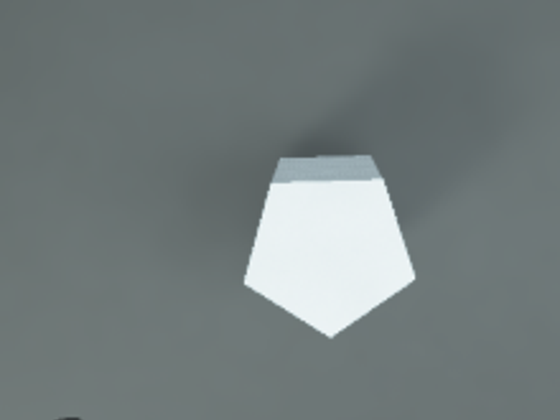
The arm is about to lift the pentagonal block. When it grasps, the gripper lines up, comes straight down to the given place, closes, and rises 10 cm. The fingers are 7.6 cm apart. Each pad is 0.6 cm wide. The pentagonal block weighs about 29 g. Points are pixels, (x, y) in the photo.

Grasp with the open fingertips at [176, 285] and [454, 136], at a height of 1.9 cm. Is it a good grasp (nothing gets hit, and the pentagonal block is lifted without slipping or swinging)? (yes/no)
yes
